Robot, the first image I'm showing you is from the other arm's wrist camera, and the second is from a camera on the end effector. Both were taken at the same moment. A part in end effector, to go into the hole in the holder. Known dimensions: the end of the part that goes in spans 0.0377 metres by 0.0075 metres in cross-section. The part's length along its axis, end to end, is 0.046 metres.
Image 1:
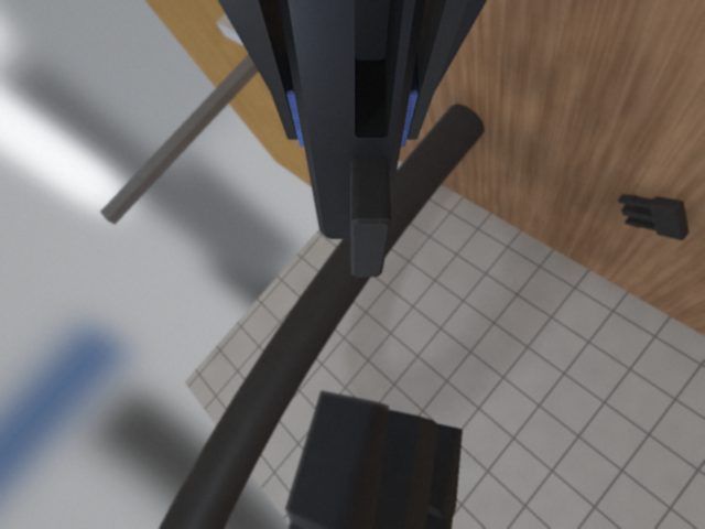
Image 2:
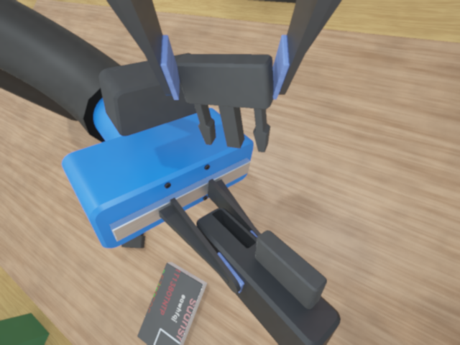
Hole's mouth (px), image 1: (374, 75)
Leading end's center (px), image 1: (405, 413)
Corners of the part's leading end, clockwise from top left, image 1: (318, 389), (376, 401), (463, 429), (422, 420)
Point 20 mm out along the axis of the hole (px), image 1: (377, 156)
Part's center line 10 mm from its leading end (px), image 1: (392, 492)
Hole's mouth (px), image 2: (232, 227)
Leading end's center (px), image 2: (236, 143)
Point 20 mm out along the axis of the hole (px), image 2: (233, 206)
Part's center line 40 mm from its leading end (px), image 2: (223, 73)
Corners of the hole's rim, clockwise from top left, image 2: (211, 214), (220, 208), (256, 242), (247, 249)
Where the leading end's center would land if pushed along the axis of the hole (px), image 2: (234, 223)
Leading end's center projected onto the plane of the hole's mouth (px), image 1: (389, 68)

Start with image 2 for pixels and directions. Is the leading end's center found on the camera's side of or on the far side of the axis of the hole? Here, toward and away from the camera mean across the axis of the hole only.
Far side

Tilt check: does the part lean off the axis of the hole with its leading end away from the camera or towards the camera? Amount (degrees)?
Away, 9°

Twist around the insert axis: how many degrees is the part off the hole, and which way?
29°, counterclockwise

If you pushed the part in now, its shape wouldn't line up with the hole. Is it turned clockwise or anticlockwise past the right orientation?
It's turned anticlockwise past it.

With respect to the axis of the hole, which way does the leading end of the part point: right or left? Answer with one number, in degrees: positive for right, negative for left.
+9

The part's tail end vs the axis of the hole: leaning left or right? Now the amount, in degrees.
Left, 9°

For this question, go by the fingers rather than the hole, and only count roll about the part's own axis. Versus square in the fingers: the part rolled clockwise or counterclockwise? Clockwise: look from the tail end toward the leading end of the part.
Clockwise
